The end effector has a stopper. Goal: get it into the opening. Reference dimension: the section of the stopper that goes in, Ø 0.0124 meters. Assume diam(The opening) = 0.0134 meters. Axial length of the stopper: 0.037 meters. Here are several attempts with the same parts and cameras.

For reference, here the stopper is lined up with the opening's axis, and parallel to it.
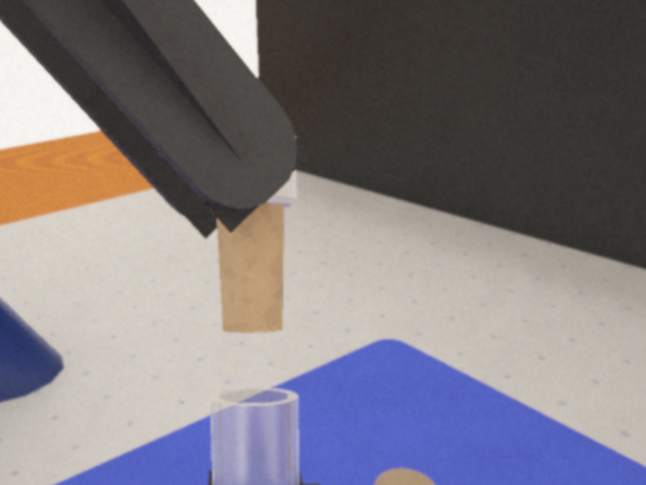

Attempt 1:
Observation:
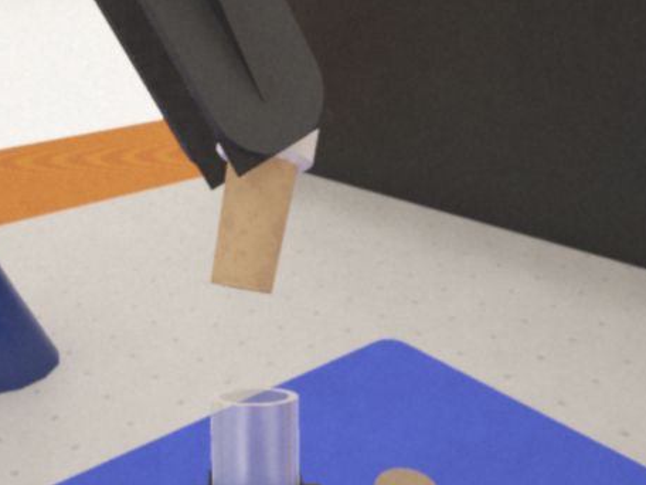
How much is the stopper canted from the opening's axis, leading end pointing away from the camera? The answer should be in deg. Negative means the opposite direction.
-3

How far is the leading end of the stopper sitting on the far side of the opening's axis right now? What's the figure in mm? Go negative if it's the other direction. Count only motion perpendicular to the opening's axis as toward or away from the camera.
-3.9
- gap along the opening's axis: 20.7 mm

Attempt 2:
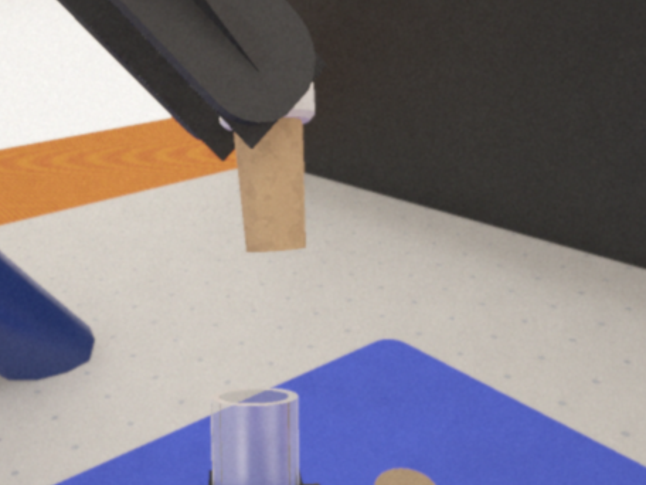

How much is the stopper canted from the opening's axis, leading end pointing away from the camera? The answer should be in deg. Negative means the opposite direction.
5

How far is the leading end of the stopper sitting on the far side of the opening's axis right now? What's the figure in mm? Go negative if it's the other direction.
1.9
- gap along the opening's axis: 27.8 mm
